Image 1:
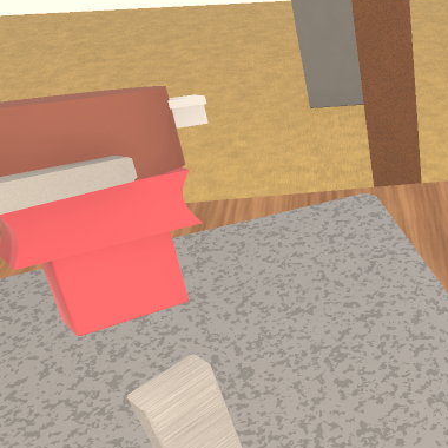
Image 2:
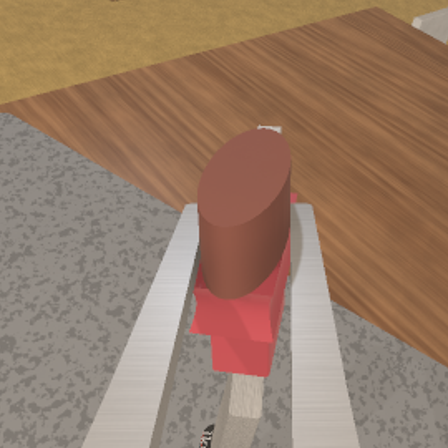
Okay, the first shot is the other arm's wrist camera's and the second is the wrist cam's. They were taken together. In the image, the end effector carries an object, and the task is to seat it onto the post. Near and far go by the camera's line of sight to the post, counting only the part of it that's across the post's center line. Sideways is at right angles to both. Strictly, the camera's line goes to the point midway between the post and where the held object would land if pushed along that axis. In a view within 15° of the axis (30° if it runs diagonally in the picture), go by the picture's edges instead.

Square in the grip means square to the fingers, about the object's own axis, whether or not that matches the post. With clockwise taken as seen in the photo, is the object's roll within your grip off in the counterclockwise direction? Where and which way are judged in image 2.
No
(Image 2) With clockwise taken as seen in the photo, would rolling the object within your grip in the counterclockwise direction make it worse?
No
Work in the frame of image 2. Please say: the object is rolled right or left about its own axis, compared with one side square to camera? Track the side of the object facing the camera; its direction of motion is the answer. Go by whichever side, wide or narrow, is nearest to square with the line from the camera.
left
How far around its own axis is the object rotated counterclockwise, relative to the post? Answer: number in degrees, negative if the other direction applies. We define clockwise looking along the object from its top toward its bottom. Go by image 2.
-9
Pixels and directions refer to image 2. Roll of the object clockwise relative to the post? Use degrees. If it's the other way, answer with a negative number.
9
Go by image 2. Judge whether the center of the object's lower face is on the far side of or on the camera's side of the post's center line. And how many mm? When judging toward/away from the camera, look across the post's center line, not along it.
camera's side, 2.0 mm
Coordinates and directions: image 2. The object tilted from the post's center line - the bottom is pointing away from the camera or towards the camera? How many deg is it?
towards, 8°
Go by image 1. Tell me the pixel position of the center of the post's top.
(169, 381)
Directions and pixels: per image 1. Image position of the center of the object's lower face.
(127, 310)
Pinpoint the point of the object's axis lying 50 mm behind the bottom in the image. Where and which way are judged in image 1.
(60, 105)
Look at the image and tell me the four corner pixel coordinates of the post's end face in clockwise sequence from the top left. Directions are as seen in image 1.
(124, 396), (193, 352), (212, 366), (144, 412)
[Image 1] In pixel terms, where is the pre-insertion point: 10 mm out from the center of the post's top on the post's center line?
(158, 355)
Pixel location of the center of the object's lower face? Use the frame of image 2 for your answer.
(251, 333)
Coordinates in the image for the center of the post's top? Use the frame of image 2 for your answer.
(247, 380)
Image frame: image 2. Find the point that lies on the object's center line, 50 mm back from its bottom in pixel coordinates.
(247, 174)
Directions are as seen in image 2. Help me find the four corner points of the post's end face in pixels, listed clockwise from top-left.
(235, 345), (265, 349), (261, 419), (228, 415)
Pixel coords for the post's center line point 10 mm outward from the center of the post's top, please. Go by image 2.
(253, 361)
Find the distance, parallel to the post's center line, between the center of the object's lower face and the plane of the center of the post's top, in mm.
24.8 mm
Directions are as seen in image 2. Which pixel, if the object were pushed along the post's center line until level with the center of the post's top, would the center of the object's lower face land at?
(236, 383)
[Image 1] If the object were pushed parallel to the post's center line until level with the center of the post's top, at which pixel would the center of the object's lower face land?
(158, 378)
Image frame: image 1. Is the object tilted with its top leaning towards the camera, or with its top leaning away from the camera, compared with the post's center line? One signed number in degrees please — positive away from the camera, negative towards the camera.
14
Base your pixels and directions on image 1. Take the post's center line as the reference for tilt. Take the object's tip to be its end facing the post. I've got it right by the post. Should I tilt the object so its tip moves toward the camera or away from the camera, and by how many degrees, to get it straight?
Tip away from the camera, 14°
